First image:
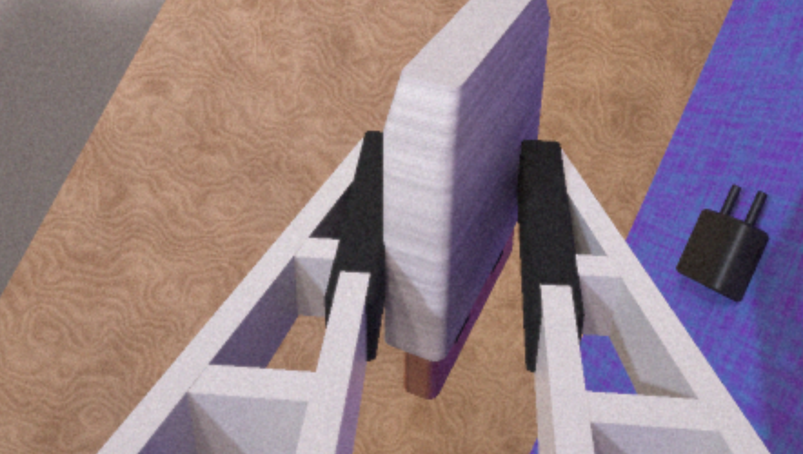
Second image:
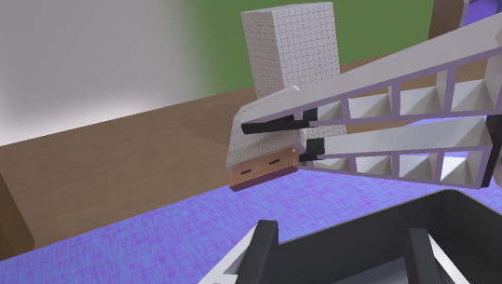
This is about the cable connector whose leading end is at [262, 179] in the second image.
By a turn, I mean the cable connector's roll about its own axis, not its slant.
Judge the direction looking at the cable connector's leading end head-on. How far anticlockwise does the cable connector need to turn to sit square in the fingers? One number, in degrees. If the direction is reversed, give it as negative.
-20
